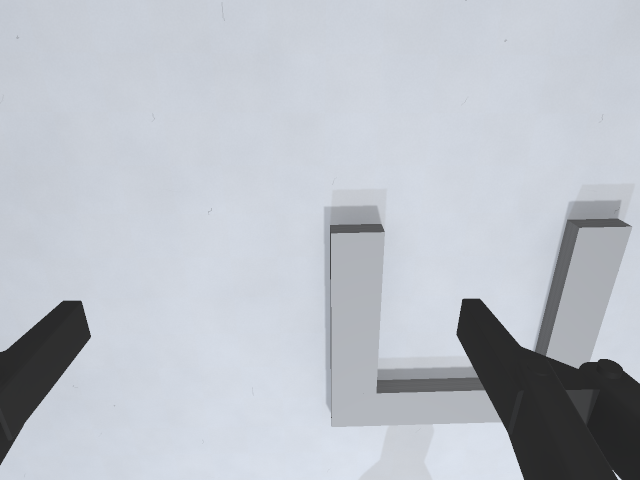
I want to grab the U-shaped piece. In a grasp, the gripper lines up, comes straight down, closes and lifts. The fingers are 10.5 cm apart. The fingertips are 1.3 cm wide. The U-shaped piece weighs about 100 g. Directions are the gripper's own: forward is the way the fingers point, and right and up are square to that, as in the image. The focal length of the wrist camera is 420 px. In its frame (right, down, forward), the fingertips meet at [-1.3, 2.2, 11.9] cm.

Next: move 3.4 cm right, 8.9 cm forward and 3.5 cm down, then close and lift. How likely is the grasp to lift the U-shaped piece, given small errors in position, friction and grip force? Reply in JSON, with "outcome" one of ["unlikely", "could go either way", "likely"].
{"outcome": "unlikely"}
